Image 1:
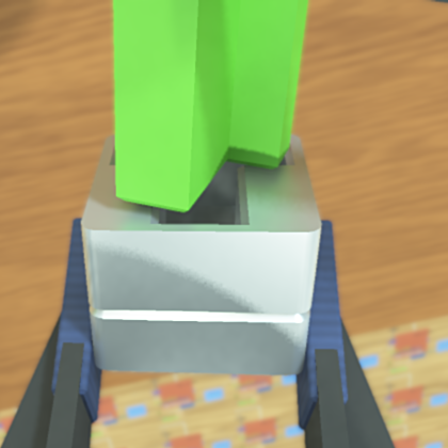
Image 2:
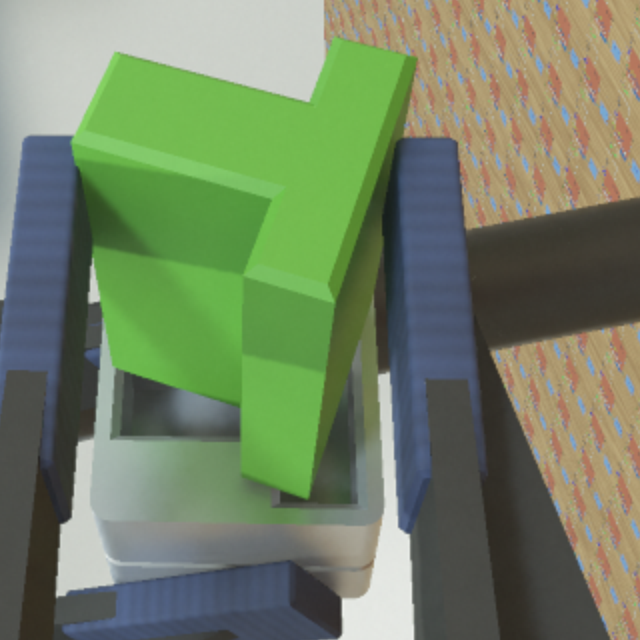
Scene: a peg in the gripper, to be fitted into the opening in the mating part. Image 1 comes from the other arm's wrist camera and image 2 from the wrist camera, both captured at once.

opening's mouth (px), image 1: [200, 176]
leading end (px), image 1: [183, 172]
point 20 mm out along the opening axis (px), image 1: [202, 30]
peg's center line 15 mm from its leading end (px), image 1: [188, 63]
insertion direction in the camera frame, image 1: [0.04, 0.82, 0.58]
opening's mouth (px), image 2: [237, 388]
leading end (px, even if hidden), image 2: [233, 364]
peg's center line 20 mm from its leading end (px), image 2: [232, 275]
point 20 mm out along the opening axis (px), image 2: [232, 294]
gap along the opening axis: 0.9 mm
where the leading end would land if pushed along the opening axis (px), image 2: [233, 368]
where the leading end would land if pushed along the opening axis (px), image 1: [183, 177]
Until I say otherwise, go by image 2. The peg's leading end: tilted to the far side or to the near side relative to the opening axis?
far side
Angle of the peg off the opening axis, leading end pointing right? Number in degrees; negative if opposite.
-1
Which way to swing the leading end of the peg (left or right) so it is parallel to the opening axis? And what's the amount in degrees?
1° right
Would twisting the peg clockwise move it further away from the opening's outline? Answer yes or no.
Yes
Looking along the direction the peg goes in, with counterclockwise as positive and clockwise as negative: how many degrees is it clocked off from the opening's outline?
-18°
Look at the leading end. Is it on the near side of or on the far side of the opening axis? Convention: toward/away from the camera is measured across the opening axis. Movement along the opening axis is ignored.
far side
